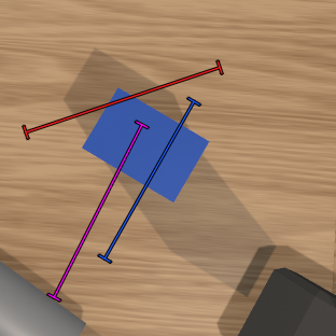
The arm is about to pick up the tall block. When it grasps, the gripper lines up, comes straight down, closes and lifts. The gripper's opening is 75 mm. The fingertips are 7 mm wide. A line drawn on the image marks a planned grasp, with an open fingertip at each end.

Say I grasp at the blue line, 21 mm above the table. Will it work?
Yes.
